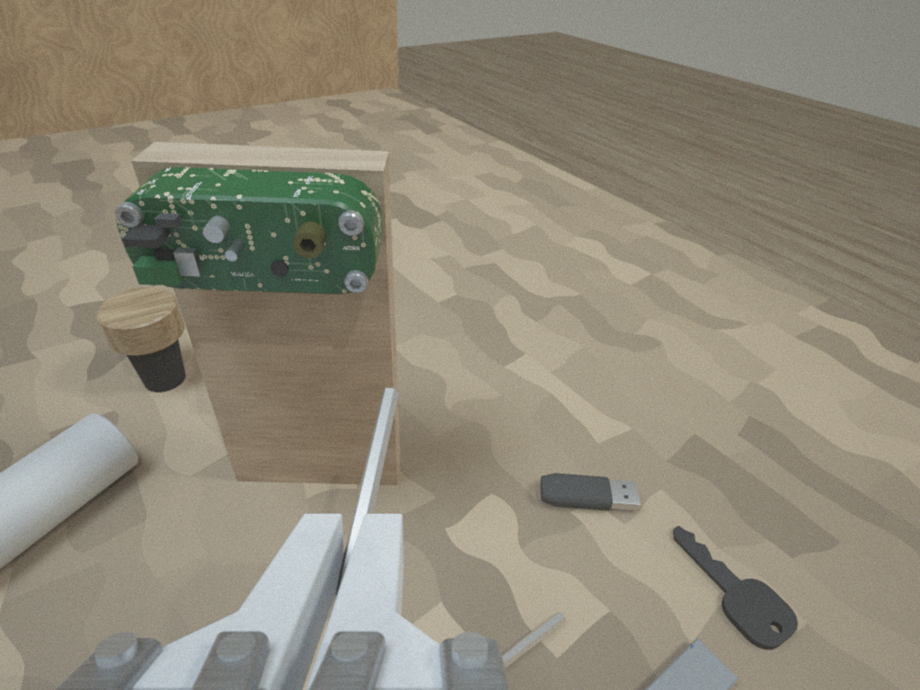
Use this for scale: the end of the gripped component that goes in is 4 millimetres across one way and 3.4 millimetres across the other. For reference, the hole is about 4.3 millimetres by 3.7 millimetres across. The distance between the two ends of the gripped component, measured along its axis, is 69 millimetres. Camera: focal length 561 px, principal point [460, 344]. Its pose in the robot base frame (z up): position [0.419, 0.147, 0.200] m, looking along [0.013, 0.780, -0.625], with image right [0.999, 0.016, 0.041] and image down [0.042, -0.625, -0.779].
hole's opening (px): [307, 245]
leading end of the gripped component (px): [390, 391]
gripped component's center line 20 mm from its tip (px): [373, 466]
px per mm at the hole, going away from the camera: 3.4
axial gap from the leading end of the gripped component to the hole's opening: 29 mm
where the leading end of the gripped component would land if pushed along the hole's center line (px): [400, 320]
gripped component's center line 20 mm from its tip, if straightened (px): [381, 456]
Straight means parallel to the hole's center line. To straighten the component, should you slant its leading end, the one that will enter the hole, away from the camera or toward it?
away
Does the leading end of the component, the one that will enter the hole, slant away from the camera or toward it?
toward
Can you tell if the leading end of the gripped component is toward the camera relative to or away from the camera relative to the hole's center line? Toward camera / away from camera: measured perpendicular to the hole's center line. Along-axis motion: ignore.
away
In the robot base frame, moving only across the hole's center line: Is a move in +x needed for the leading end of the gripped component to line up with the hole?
no
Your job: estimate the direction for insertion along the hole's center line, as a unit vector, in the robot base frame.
[-0.02, 1.00, 0.00]
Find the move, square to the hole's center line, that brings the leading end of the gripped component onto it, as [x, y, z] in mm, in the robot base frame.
[-23.0, -0.4, 22.7]
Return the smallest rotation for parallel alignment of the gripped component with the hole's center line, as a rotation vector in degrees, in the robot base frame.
[-11, 0, 6]
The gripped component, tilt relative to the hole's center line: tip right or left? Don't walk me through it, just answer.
right
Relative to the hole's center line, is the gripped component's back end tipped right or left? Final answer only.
left
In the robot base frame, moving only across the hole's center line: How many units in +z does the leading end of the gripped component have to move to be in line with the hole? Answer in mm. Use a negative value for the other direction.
23
